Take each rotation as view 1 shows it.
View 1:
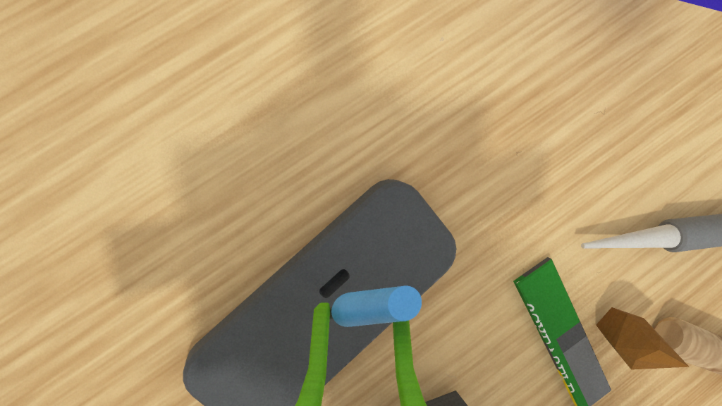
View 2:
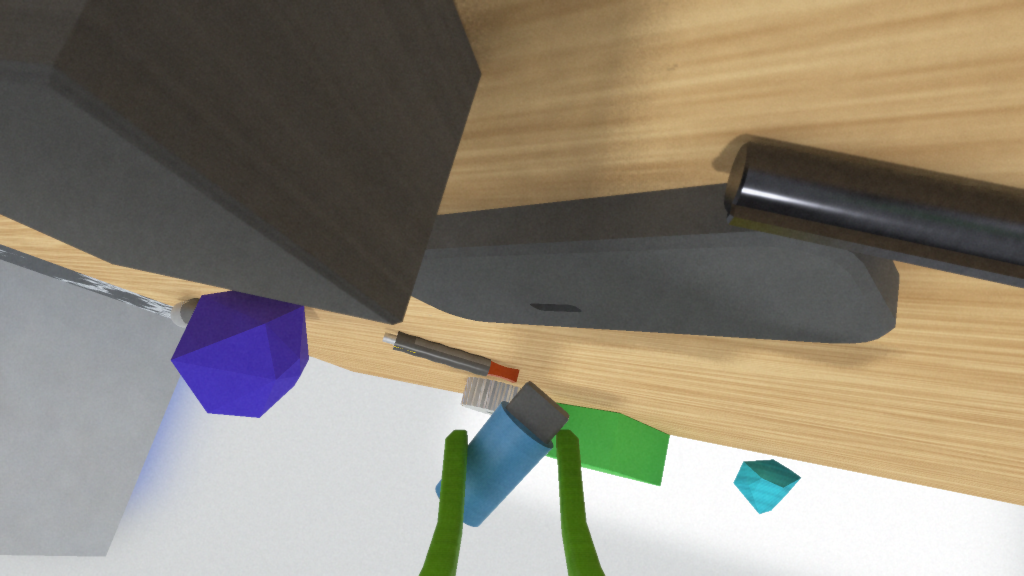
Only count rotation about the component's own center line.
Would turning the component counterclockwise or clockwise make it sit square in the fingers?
Clockwise
